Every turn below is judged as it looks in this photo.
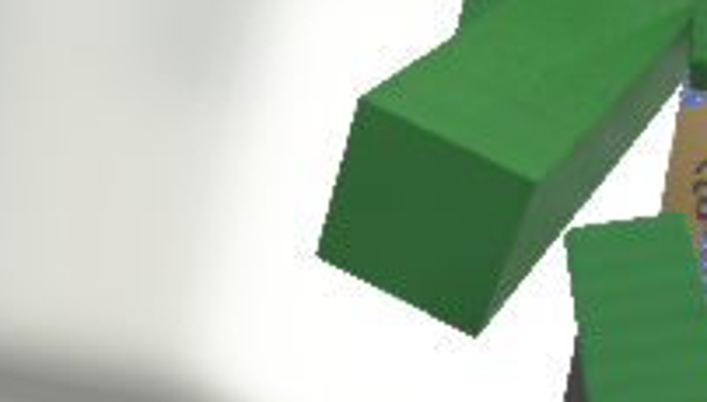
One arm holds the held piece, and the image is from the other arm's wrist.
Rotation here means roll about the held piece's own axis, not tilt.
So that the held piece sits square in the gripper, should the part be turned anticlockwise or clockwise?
anticlockwise
